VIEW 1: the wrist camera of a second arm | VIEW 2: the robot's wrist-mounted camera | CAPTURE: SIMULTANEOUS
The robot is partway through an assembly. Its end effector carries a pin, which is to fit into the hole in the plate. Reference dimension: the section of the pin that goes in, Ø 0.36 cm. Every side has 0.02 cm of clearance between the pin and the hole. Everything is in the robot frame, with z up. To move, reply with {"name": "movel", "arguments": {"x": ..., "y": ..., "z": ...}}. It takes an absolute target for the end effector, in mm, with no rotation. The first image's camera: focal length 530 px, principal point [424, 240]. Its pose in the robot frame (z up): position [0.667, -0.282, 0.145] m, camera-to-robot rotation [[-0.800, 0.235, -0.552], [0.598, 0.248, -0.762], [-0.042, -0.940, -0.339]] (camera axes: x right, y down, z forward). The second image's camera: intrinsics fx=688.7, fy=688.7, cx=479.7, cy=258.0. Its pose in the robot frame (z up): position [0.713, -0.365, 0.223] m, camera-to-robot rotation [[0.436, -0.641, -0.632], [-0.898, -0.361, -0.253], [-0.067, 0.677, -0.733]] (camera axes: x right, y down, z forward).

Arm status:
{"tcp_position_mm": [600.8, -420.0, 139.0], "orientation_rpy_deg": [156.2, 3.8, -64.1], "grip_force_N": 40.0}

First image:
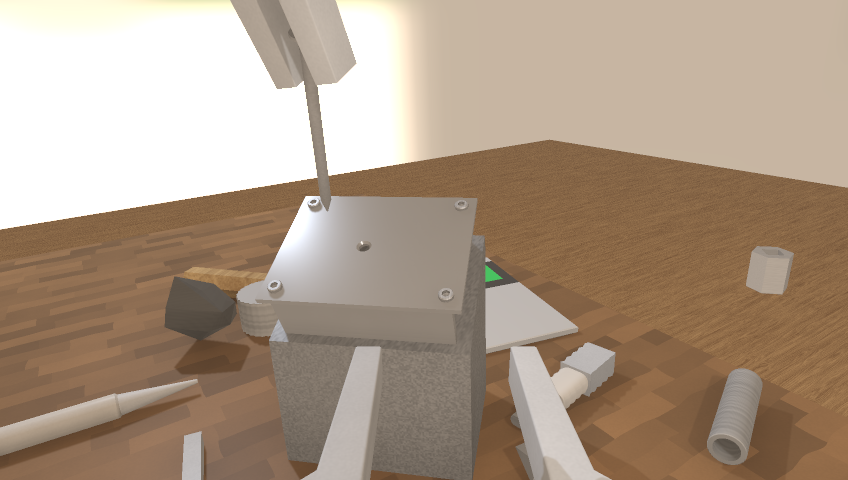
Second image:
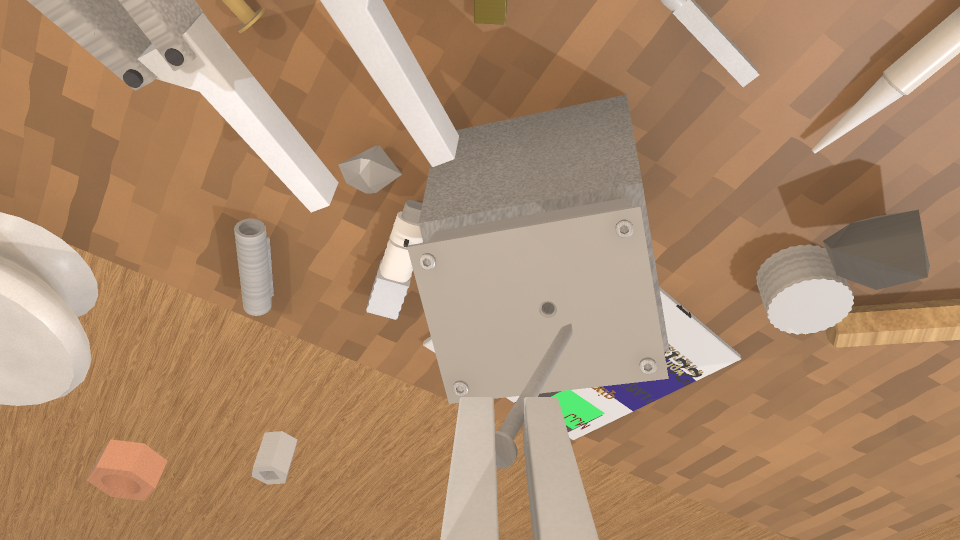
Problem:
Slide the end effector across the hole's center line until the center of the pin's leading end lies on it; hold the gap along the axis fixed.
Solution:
{"name": "movel", "arguments": {"x": 593.5, "y": -415.1, "z": 140.0}}
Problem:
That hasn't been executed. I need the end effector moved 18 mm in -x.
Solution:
{"name": "movel", "arguments": {"x": 582.8, "y": -420.0, "z": 139.0}}
